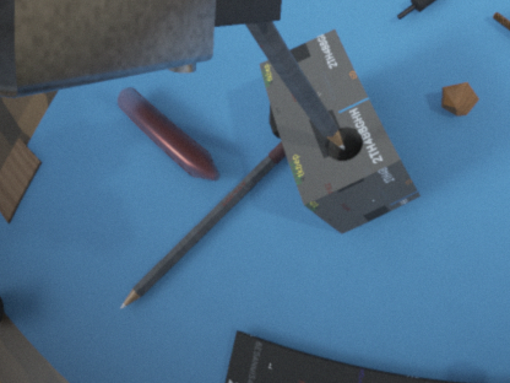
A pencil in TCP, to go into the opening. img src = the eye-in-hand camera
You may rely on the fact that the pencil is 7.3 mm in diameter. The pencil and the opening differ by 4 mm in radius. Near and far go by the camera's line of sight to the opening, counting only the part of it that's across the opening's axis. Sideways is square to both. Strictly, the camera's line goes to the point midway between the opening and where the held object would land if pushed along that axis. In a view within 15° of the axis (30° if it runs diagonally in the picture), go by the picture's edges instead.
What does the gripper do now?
It's lined up and straight, so guide it straight in.

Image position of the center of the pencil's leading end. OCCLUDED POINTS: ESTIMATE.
[343, 148]

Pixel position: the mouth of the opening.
[344, 143]

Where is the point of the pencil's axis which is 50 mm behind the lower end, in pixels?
[294, 78]

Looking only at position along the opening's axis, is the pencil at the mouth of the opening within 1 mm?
Yes

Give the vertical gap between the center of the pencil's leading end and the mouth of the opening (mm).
0 mm

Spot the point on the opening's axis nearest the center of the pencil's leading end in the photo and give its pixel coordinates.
[344, 142]

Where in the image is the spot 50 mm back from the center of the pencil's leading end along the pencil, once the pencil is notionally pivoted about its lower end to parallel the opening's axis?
[294, 78]

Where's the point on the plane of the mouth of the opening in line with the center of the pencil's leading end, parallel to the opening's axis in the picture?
[343, 148]
